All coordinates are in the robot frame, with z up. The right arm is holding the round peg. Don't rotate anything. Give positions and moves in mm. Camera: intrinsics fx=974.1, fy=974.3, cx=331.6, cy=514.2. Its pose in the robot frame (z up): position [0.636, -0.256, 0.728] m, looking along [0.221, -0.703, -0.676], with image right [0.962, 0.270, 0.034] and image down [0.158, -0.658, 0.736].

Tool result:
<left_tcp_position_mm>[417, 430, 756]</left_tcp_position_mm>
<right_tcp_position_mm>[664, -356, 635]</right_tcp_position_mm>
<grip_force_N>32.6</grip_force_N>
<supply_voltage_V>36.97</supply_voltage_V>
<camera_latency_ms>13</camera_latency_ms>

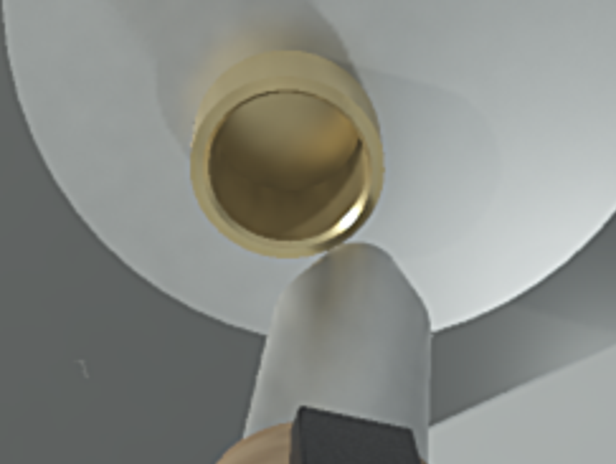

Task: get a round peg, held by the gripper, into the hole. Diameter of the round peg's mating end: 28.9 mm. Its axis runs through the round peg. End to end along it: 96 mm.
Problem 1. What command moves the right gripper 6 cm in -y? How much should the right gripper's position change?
[0, -60, 0]
